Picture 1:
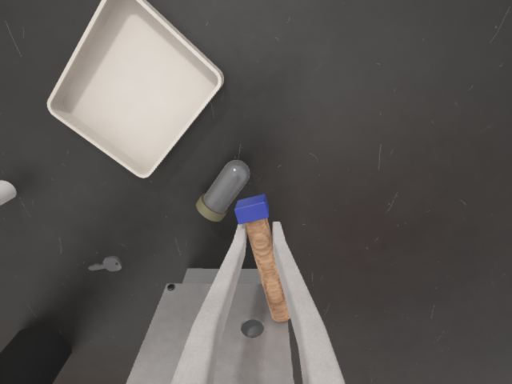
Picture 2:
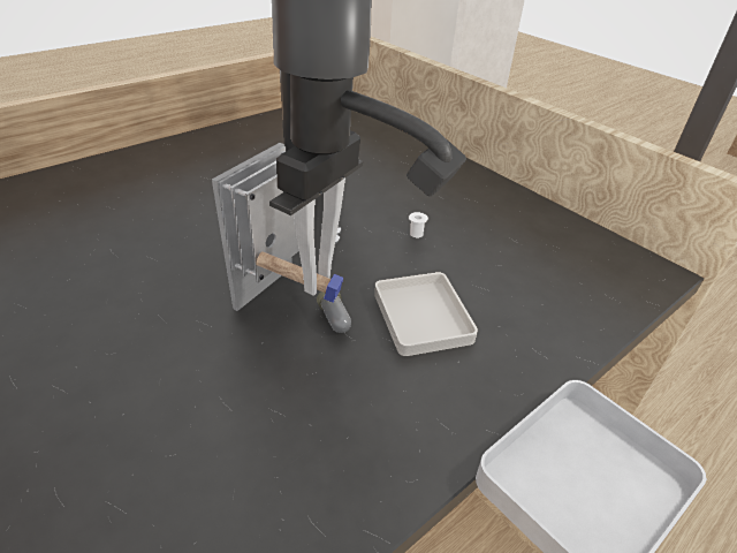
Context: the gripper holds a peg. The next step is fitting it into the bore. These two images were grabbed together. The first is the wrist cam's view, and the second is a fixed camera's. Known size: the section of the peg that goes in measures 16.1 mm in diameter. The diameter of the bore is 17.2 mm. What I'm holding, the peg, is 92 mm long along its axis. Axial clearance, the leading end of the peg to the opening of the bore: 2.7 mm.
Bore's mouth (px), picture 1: [252, 327]
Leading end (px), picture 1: [282, 314]
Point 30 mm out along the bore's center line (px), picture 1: [251, 297]
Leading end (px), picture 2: [259, 258]
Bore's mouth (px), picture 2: [270, 240]
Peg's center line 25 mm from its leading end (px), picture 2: [281, 267]
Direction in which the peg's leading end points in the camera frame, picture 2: [-0.93, -0.37, 0.07]
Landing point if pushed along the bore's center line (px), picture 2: [257, 257]
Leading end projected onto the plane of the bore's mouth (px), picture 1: [282, 316]

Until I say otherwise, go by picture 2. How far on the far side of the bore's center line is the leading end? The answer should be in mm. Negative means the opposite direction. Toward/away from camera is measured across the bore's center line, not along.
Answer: -8.9

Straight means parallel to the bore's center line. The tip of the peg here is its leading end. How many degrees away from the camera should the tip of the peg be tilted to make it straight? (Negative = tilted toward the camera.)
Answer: 19°

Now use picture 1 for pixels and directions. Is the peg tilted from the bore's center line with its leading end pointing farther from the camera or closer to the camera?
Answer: Closer

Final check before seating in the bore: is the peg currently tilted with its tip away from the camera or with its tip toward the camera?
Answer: It is tilted with its tip 11° toward the camera.
